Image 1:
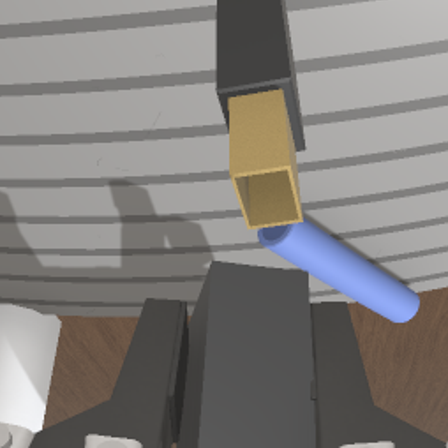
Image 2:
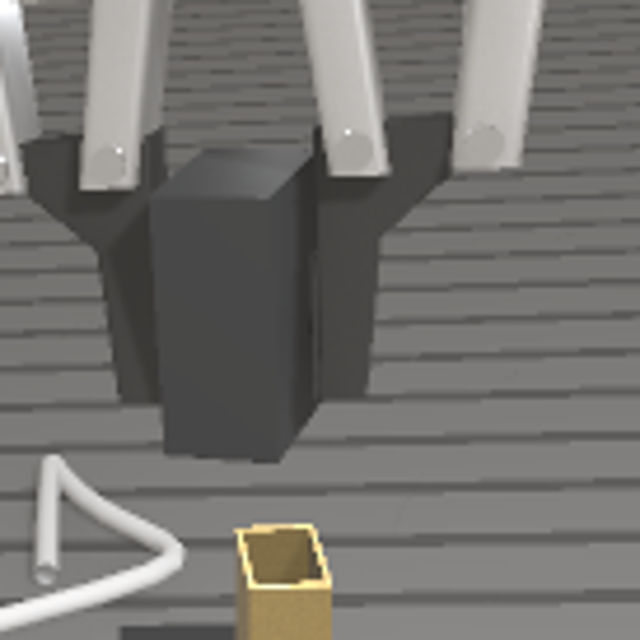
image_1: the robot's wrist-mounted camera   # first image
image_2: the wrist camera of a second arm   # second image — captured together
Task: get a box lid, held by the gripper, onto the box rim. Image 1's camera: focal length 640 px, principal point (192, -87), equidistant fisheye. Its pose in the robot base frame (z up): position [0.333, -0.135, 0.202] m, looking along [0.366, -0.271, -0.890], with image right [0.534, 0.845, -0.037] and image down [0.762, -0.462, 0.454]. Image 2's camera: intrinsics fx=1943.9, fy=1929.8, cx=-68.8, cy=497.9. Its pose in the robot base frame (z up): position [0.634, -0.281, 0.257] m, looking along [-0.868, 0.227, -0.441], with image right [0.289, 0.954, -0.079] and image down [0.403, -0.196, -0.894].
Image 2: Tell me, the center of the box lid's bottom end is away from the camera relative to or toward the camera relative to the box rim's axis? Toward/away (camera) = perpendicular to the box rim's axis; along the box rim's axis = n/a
Toward

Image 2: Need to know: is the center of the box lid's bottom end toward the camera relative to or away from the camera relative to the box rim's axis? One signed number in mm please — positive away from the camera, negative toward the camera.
-2

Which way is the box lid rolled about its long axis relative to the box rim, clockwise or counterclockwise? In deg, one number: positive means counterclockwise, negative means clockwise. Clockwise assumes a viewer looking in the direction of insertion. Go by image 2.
-23

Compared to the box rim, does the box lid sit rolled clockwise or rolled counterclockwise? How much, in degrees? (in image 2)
Clockwise, 23 degrees

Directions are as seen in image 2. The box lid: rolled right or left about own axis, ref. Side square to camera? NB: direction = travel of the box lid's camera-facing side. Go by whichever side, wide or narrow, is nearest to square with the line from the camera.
Left

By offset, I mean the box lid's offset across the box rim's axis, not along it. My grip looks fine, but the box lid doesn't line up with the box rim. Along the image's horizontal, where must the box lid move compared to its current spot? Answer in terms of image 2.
To the right of it.

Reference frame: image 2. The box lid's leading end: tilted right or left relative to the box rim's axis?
Right

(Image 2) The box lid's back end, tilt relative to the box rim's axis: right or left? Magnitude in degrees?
Left, 2 degrees
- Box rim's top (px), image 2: (282, 556)

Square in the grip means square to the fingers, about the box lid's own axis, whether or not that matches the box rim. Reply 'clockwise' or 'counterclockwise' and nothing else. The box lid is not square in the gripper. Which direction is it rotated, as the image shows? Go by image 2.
clockwise

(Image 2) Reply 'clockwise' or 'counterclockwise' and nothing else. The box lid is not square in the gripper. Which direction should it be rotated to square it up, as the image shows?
counterclockwise
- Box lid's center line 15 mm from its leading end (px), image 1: (242, 378)
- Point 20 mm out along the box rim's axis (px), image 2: (282, 423)
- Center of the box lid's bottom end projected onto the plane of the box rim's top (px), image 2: (247, 561)
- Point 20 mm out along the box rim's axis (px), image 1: (273, 292)
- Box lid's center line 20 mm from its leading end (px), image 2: (240, 284)
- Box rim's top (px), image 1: (268, 199)
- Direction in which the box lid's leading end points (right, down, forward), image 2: [0.10, 0.91, 0.40]
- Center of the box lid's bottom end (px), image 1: (244, 299)
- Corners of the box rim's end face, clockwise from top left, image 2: (235, 528), (312, 524), (332, 585), (250, 589)
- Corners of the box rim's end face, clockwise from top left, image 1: (229, 174), (290, 165), (303, 221), (247, 229)
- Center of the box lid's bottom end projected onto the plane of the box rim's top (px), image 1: (242, 206)
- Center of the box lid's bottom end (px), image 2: (246, 428)
